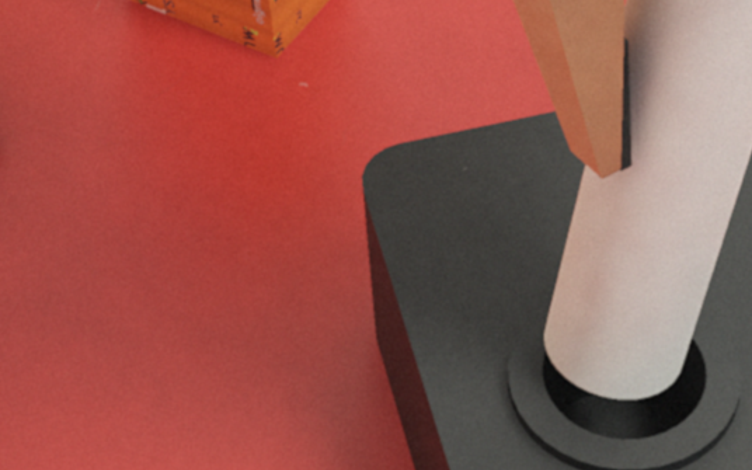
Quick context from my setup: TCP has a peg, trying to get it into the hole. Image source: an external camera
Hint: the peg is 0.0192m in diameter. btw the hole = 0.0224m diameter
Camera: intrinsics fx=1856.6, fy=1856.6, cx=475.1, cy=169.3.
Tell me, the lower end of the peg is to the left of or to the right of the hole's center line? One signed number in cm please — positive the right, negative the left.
-0.16
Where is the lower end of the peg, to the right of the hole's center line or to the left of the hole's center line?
Left
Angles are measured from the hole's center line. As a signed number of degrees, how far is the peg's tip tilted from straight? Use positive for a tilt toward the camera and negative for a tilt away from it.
+7°
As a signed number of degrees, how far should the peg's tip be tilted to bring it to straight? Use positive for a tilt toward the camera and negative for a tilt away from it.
-7°
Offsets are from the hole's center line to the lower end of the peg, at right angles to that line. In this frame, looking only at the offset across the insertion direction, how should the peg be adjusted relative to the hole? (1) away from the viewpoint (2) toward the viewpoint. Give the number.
2
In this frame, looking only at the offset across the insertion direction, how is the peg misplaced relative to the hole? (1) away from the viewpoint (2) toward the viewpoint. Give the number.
1
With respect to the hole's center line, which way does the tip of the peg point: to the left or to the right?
Left
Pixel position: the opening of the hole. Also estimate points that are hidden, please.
(624, 371)
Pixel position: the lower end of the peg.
(613, 345)
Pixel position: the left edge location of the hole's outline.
(542, 364)
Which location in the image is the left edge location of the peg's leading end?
(544, 333)
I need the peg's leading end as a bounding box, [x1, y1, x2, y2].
[544, 295, 682, 399]
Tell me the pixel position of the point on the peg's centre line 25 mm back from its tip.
(651, 211)
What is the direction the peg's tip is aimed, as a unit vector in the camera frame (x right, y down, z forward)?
[-0.14, 0.74, 0.65]
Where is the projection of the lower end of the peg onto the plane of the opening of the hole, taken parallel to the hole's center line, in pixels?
(612, 360)
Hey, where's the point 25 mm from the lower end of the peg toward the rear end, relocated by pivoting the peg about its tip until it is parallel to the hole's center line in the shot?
(621, 225)
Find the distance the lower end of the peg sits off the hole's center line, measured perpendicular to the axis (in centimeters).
0.24
